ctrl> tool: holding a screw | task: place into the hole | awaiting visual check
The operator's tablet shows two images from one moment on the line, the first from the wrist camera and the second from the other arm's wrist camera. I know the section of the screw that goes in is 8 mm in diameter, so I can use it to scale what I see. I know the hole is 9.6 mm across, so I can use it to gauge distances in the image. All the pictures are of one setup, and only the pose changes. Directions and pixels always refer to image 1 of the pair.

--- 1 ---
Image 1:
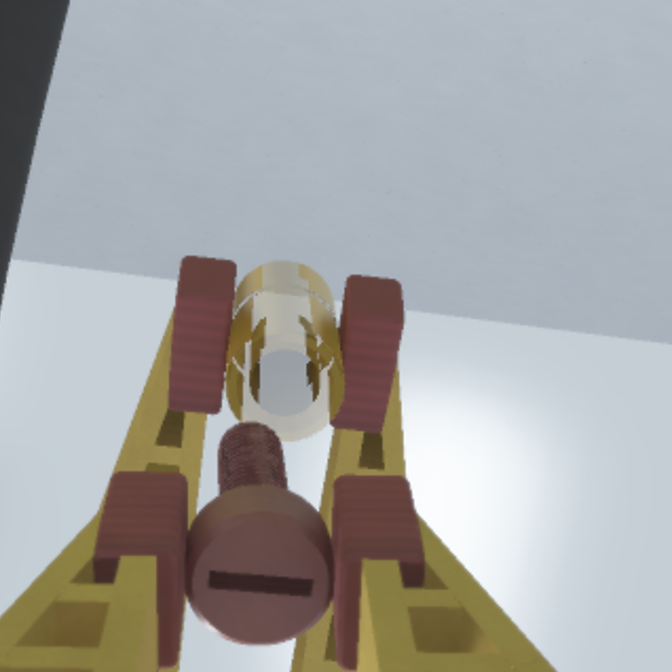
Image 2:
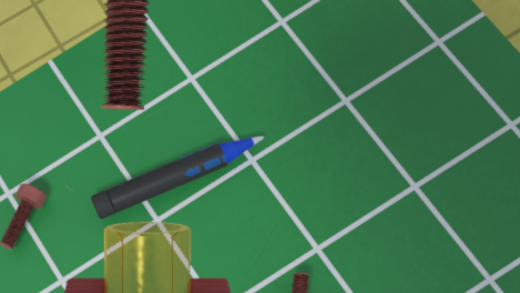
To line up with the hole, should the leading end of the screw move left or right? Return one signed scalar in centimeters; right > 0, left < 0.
0.4
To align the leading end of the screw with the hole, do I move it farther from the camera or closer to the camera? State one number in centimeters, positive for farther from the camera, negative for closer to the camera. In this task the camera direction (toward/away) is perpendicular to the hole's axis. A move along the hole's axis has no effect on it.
0.0
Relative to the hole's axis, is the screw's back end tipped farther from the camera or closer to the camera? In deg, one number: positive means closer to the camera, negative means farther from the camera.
0
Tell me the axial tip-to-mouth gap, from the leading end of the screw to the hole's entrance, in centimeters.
2.1

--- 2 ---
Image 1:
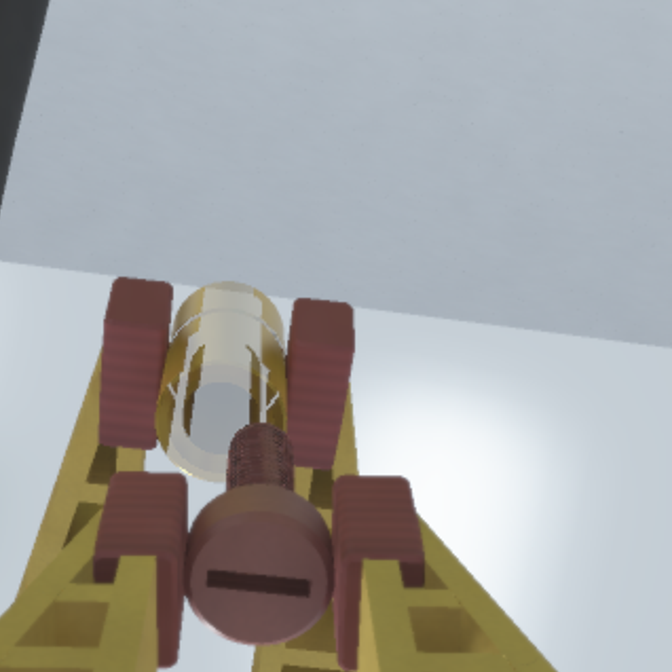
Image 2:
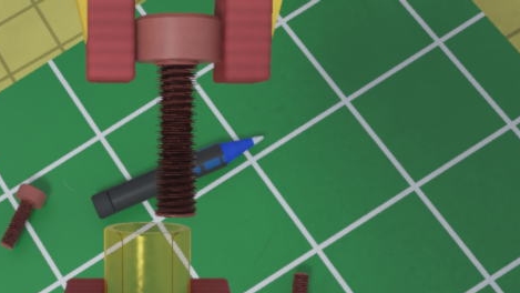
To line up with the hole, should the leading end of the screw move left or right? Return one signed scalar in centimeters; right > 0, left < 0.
-0.5
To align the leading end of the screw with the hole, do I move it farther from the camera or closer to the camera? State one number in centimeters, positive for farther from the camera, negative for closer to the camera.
-0.2
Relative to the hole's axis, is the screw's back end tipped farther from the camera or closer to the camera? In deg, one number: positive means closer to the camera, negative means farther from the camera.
0
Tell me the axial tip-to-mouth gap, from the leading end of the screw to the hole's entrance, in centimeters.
0.3

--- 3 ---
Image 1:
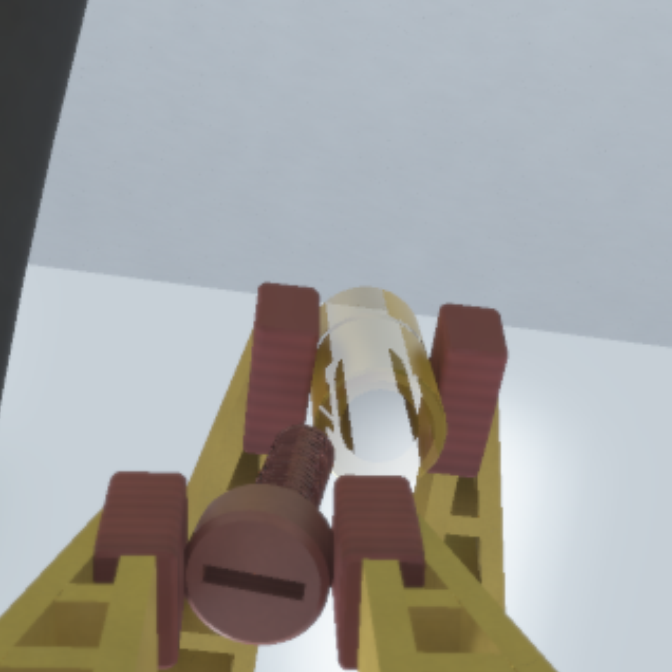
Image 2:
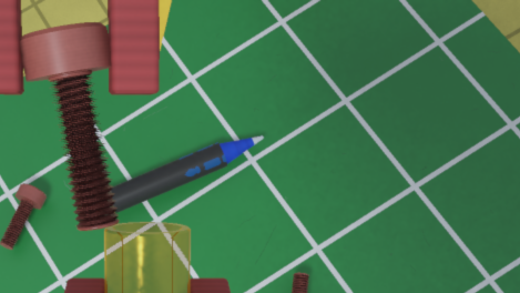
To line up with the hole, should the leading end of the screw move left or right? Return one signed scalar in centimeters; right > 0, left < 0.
0.9
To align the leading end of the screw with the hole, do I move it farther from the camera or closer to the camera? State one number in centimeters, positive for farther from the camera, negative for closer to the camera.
-0.1
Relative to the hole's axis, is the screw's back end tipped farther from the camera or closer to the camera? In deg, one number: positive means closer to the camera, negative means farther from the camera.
1
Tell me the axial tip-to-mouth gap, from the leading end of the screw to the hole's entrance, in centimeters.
0.1

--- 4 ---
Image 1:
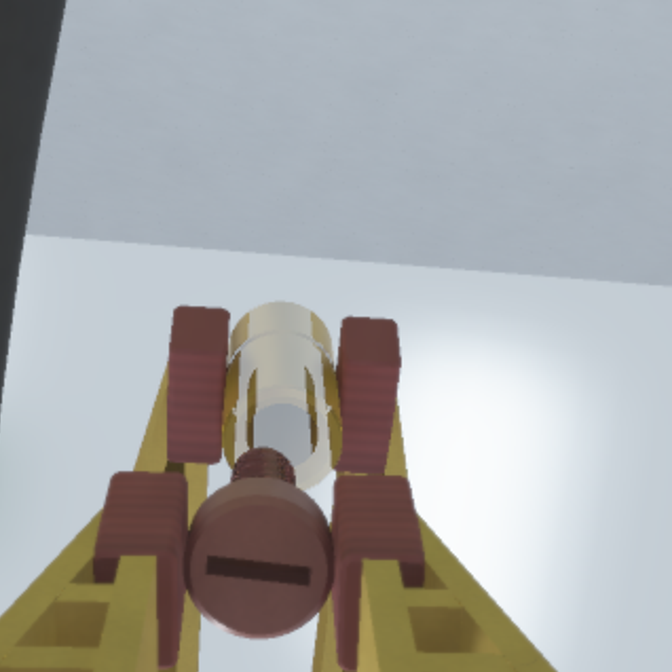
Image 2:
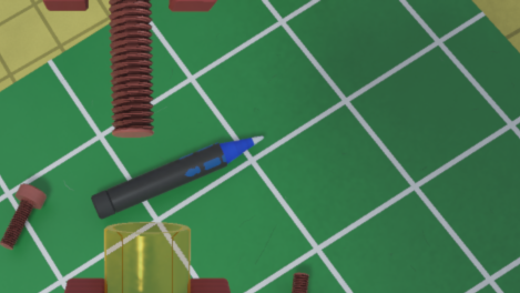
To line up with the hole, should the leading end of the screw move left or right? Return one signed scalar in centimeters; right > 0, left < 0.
0.2
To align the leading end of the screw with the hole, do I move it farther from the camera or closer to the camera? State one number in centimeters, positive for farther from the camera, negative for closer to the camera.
0.3
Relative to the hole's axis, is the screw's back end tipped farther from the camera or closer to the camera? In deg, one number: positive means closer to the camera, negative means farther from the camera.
10
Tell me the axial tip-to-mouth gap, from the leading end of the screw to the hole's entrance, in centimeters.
1.7
